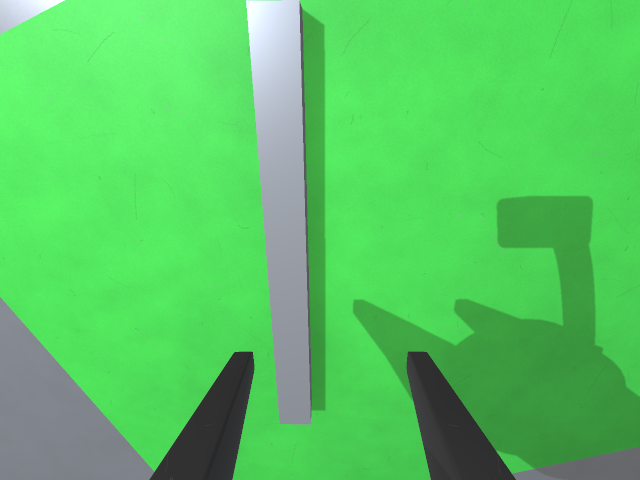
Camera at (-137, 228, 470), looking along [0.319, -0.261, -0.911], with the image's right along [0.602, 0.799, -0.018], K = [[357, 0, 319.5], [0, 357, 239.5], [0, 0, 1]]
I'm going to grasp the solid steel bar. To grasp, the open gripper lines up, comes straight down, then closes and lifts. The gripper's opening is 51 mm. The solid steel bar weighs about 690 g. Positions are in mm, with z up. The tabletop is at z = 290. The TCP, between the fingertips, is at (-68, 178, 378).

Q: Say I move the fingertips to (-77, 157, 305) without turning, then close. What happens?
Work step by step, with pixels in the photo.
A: Open fingertips: (238, 267) and (335, 267)
Their height above the table: 15 mm
Way in: clear.
The fingers overlap it by 4 mm from their tips.
Width at the pads: 19 mm
Once gripped, the pads press on it head-on.
Weight: about 690 g
Center of mass: (288, 258), 2 mm horizontally from the middle of where it's gripped
The pads can hold that.
Answer: It's held firmly, and lifts cleanly.

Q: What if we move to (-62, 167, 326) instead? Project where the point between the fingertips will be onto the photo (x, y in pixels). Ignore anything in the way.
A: (317, 301)

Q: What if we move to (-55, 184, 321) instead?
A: (355, 287)

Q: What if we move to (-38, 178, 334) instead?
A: (367, 333)
